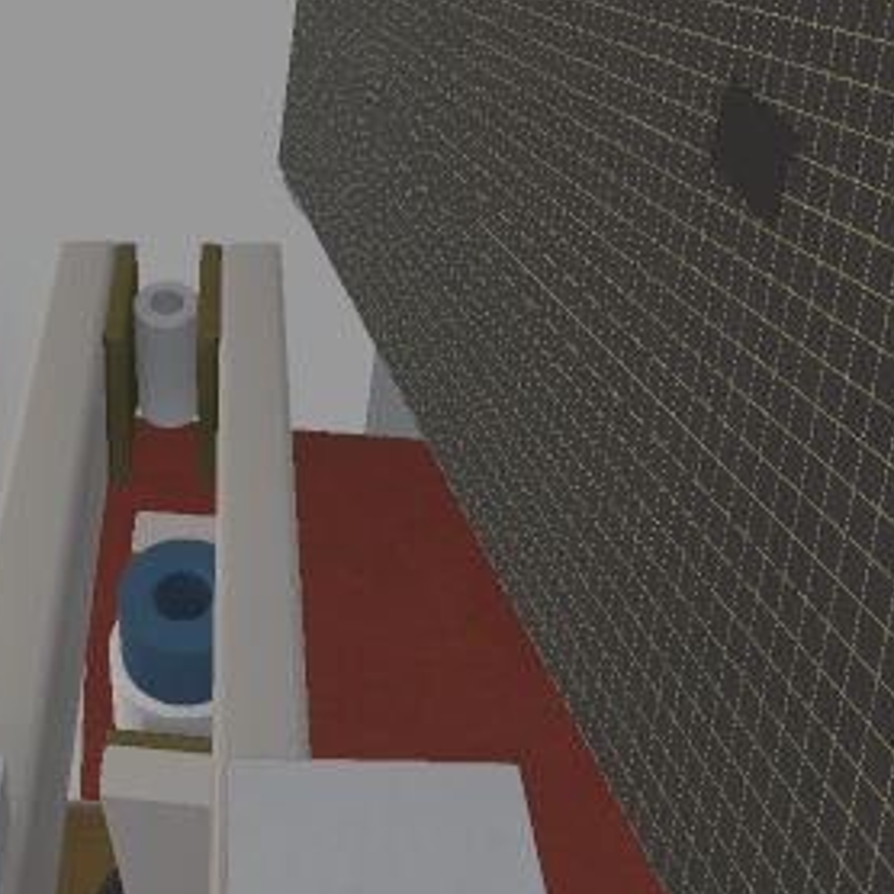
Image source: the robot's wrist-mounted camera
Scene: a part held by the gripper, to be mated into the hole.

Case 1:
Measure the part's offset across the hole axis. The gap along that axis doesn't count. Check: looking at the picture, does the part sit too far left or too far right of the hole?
Too far left
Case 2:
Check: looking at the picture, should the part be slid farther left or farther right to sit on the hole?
Farther right
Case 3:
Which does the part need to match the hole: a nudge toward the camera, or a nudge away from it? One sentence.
It needs a nudge away from the camera.
